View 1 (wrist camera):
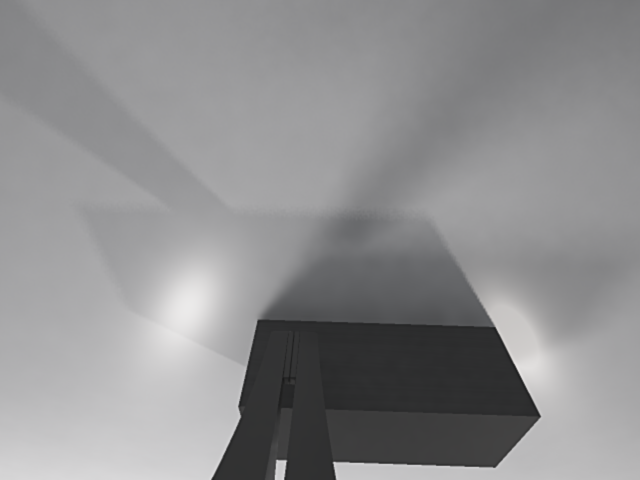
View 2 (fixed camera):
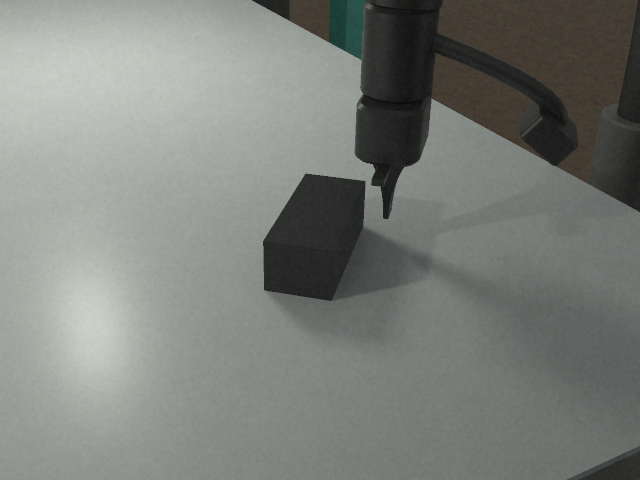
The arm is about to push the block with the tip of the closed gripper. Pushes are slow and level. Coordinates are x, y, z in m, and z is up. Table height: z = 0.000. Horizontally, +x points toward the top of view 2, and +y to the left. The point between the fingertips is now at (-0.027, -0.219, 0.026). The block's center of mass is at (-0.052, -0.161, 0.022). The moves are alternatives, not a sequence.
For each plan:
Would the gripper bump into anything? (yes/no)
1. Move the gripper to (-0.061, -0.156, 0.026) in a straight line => yes
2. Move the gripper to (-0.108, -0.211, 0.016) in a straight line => no
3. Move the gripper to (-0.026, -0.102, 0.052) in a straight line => yes
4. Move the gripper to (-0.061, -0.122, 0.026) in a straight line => yes
